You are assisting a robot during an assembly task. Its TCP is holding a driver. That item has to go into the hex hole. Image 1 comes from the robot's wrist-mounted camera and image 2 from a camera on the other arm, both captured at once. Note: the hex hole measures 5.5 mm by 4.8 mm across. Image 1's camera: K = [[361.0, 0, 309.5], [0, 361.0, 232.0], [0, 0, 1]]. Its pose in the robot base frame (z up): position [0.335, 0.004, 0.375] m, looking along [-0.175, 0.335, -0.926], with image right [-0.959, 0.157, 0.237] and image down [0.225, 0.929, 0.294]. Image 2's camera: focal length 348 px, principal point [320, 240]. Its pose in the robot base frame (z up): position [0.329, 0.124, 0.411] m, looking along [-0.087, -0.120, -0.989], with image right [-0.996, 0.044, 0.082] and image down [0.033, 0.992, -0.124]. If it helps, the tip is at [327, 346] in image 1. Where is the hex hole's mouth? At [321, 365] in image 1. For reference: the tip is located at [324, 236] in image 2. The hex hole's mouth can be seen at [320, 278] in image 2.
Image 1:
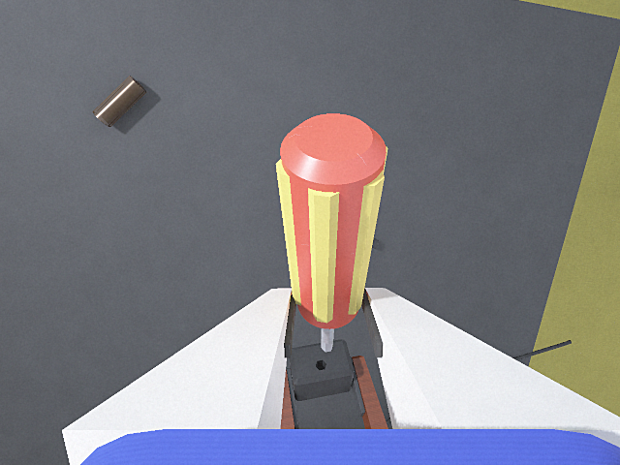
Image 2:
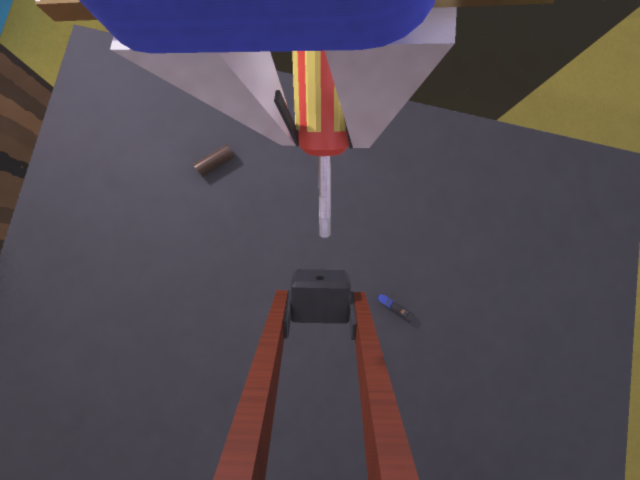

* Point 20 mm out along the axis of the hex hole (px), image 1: [321, 344]
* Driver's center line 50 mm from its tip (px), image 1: [328, 287]
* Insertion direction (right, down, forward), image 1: [0.01, 0.71, 0.71]
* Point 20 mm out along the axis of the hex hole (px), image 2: [320, 240]
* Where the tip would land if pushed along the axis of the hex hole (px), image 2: [323, 280]
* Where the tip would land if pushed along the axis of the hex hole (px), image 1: [326, 370]
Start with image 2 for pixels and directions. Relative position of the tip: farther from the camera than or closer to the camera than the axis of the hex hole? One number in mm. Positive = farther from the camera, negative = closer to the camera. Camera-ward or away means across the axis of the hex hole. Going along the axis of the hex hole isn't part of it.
-3.2
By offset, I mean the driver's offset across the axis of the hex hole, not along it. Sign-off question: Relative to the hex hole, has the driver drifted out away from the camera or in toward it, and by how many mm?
In toward the camera, 3.2 mm
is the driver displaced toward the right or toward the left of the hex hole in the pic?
toward the right
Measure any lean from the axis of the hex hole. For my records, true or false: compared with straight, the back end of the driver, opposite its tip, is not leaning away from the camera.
True
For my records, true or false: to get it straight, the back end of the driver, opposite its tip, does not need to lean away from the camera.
False
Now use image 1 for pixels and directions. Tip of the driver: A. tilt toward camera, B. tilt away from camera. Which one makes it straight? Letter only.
A
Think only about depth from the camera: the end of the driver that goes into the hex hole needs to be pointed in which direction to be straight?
Toward the camera
